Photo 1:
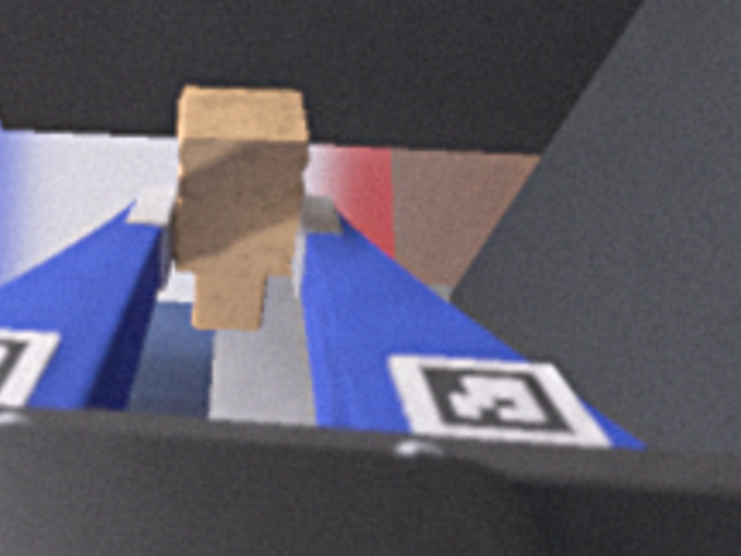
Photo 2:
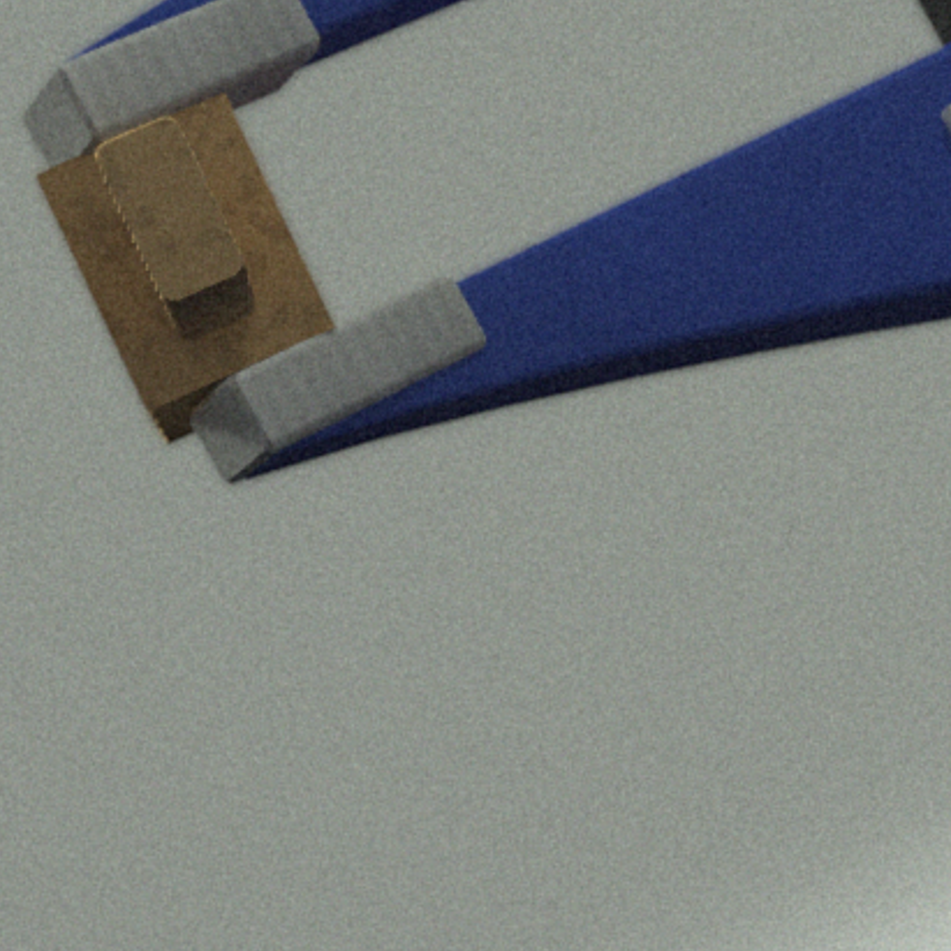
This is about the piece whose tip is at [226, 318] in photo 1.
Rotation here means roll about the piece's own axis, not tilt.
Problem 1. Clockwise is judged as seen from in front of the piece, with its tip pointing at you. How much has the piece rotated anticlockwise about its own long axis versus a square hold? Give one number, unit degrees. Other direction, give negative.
-3.7

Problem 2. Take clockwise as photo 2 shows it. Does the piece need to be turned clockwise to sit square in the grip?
No
